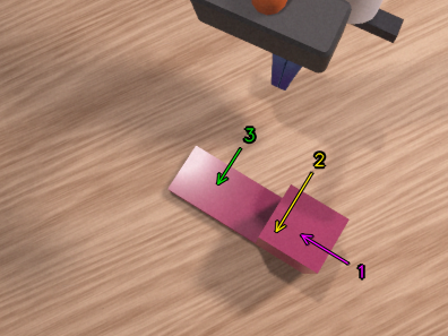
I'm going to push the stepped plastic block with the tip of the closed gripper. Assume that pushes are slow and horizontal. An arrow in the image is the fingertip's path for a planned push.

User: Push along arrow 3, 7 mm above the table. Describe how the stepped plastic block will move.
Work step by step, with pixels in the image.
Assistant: The push goes from (240, 148) to (218, 183).
In the image, it goes mostly down.
The center of mass is at (281, 224).
The push's line passes left of the center of mass.
Pushing down, left of the center of mass, turns it counterclockwise.
Answer: It slides, and turns counterclockwise by about 15° (seen from above).
